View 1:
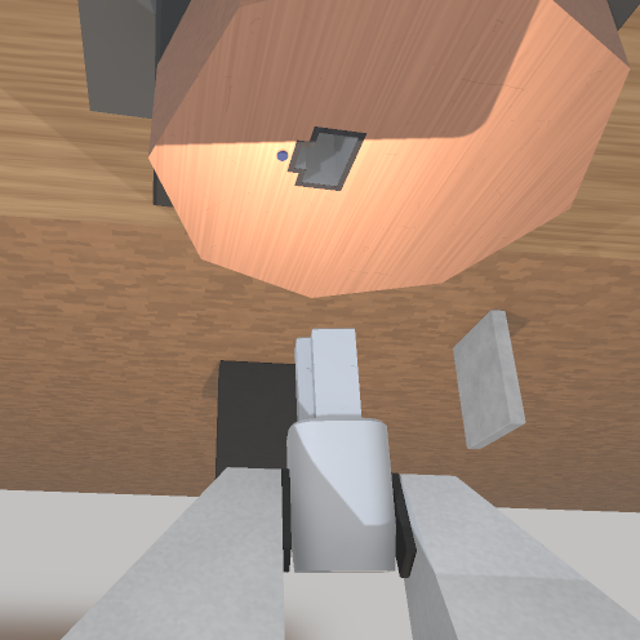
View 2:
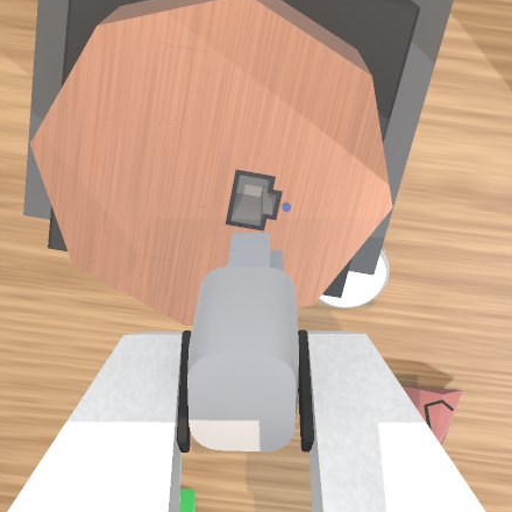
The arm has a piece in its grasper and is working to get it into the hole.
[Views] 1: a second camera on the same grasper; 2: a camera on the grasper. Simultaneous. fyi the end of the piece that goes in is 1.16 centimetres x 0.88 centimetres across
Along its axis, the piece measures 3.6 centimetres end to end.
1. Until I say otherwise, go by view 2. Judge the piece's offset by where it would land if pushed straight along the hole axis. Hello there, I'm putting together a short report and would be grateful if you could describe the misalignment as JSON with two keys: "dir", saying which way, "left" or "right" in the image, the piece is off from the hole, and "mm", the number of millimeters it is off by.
{"dir": "right", "mm": 0.7}

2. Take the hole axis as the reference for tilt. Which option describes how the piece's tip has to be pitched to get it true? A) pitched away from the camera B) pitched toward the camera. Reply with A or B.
B

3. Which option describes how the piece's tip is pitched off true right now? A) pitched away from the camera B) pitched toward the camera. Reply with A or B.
A

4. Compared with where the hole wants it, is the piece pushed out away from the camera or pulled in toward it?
Pulled in

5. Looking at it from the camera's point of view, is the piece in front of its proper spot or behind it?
front

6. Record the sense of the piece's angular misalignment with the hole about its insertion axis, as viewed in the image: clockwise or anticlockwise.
anticlockwise

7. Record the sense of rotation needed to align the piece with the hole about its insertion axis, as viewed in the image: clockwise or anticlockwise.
clockwise

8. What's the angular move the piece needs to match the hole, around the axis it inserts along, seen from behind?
10 degrees clockwise
